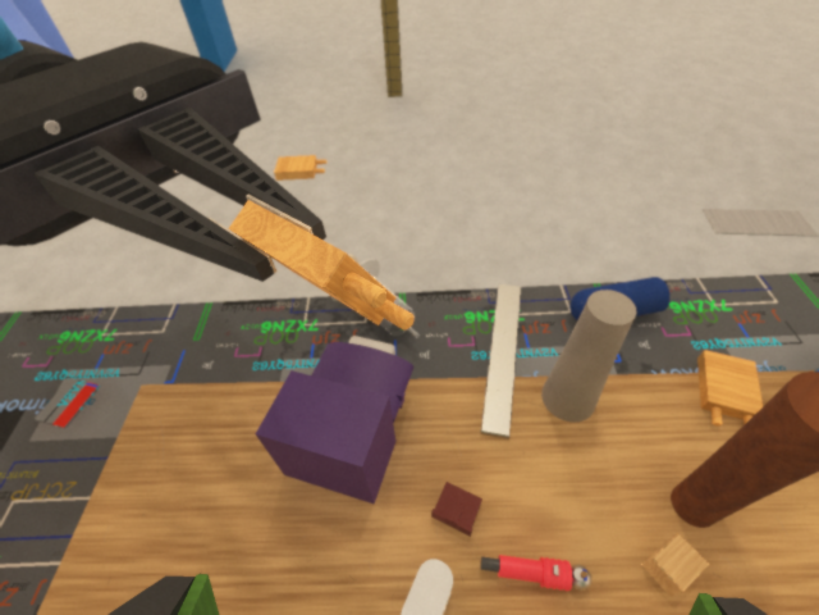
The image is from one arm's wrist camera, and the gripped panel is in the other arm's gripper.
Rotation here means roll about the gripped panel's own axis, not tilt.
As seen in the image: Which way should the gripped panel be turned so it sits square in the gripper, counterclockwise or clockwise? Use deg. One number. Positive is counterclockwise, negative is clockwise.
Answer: -27

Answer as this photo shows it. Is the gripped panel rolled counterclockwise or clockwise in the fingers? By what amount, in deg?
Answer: Counterclockwise, 27 deg
